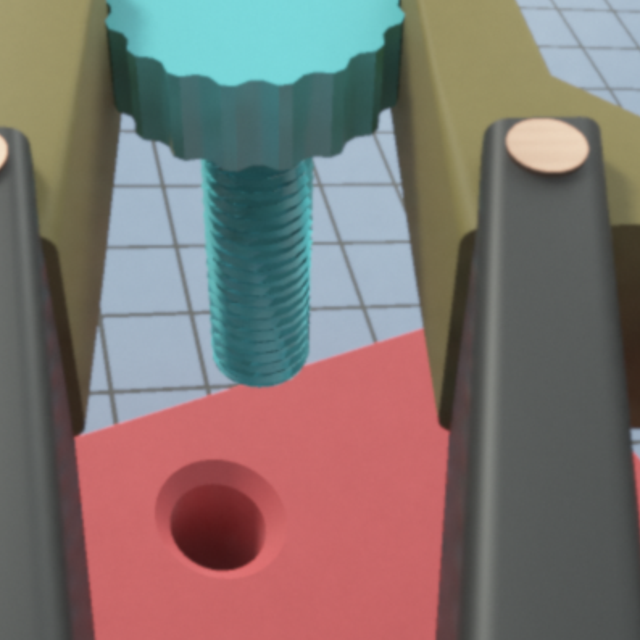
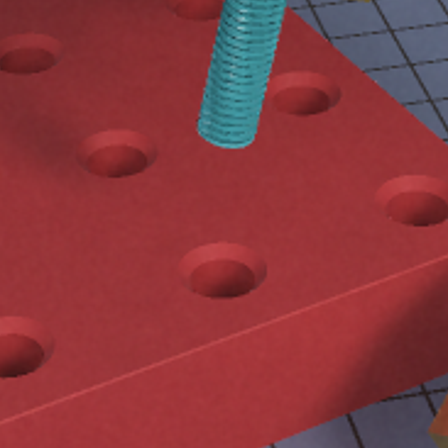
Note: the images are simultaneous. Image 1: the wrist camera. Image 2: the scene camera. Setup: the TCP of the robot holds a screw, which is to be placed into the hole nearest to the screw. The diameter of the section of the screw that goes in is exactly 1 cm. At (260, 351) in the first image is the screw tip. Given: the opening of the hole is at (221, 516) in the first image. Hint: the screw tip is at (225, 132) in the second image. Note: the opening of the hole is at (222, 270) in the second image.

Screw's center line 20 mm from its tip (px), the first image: (257, 205)
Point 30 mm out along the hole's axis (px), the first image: (273, 343)
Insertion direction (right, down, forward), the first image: [-0.18, 0.77, 0.61]
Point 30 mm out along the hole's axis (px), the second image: (219, 123)
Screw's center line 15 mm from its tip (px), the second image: (242, 55)
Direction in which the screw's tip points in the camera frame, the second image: [-0.18, 0.88, 0.43]
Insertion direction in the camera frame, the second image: [0.03, 0.89, 0.45]
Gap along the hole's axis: 28.3 mm
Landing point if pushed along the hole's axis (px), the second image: (227, 271)
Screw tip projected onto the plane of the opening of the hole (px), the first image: (212, 513)
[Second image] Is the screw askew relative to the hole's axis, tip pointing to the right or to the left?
Left
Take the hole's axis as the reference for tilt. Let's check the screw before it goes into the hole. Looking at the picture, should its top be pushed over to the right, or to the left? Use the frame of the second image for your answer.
Left
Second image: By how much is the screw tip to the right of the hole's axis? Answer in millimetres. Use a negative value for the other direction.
+1.0
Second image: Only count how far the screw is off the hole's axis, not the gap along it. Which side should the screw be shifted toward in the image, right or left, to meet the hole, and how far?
Left, 1.0 mm
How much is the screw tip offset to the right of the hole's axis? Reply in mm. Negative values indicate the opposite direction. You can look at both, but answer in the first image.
-1.0
